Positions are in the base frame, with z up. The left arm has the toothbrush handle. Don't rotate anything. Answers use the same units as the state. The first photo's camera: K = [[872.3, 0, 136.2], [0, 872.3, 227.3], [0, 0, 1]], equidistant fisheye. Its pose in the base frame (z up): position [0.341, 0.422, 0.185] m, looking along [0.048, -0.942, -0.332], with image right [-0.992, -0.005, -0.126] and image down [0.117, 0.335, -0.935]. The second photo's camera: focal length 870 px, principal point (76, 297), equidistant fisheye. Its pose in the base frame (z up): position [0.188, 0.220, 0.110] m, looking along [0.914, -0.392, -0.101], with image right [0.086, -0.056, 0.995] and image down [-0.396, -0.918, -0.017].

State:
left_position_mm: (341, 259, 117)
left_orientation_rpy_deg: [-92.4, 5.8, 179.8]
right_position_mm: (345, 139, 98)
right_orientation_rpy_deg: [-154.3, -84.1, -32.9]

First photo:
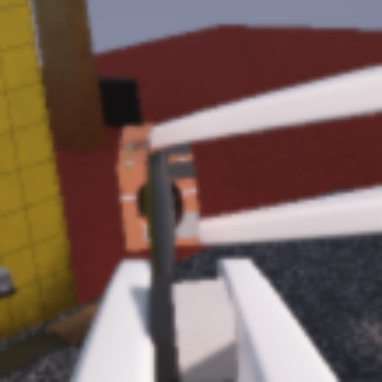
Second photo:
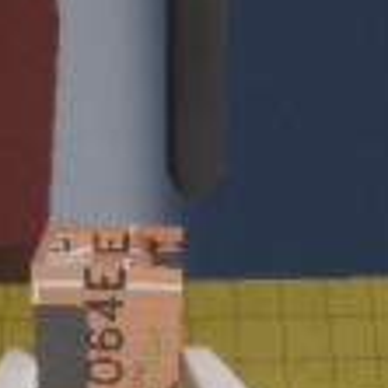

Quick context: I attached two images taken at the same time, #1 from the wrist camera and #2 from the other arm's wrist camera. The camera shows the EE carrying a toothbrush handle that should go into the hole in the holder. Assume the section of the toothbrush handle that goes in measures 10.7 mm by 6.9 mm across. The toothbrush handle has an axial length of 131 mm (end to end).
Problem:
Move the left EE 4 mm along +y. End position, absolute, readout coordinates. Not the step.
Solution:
(341, 263, 117)
